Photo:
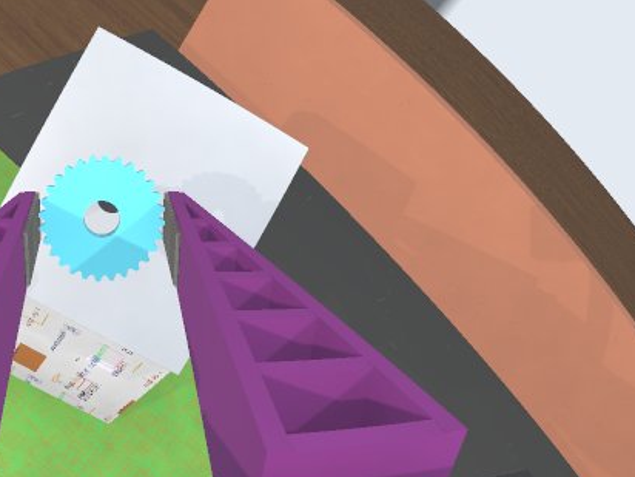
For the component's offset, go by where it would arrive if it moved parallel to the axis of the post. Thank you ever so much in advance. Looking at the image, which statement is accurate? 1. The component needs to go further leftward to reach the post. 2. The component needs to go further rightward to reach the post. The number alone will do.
2
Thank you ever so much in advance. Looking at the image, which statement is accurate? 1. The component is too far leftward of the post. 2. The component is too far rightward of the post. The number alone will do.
1
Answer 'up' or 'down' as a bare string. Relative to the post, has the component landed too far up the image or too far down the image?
down
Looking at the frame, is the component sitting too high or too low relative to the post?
Too low
